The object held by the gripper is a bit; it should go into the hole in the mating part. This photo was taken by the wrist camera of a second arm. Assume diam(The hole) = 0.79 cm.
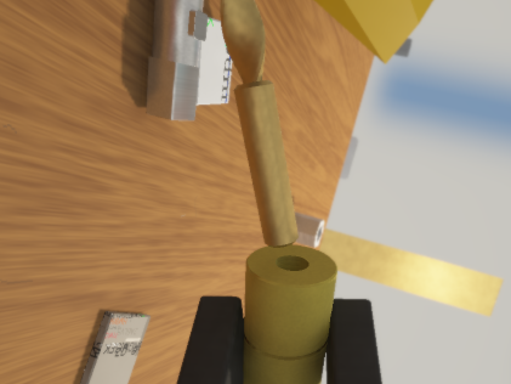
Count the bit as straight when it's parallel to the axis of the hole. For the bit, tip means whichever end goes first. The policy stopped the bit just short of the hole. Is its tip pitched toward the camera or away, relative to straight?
Its tip is pitched toward the camera.
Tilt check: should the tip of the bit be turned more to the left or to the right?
left
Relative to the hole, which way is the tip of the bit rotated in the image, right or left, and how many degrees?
Right, 13.7 degrees
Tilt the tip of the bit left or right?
Left
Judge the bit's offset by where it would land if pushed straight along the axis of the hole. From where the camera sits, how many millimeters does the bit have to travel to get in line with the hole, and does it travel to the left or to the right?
3 mm, to the right
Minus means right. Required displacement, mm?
-3 mm
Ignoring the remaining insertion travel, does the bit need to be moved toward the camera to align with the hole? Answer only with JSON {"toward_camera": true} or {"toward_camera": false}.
{"toward_camera": false}
